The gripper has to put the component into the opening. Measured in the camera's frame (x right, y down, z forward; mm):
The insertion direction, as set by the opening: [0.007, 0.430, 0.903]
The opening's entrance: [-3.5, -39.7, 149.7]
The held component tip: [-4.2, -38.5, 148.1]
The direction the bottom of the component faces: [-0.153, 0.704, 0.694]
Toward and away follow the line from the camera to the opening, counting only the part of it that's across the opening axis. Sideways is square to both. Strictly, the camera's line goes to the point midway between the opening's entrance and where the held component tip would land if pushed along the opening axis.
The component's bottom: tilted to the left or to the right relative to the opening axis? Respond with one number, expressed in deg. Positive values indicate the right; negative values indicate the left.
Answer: -10

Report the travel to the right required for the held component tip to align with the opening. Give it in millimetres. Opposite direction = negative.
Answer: 0.8

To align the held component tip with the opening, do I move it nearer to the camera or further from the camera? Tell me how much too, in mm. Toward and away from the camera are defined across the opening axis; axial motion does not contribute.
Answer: further, 1.7 mm

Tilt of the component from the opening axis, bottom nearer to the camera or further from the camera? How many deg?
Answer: nearer, 20°
